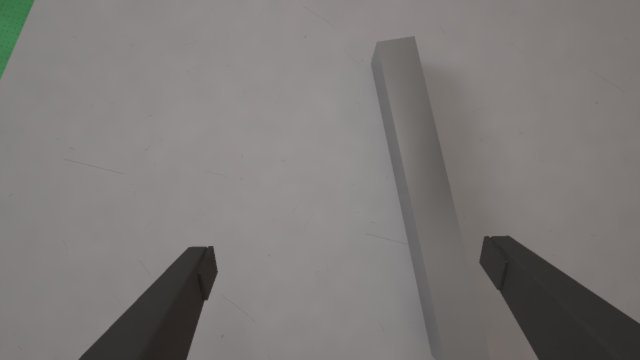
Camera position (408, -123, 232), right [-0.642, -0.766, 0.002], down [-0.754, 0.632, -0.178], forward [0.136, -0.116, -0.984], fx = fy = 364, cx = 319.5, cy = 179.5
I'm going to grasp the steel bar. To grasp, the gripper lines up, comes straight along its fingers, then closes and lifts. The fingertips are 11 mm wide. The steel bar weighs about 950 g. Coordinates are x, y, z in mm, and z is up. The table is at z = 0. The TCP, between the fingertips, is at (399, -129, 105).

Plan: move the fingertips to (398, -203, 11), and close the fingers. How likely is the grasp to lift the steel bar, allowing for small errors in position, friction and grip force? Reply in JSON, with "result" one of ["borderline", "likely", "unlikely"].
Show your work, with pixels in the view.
Open fingertips: (355, 175) and (501, 170)
Their height above the table: 11 mm
Way in: clear.
The fingers overlap it by 23 mm from their tips.
Width at the pads: 24 mm
Once gripped, the pads press on it about 5° from head-on.
Weight: about 950 g
Center of mass: (422, 192)
The pads can hold that.
Answer: {"result": "likely"}
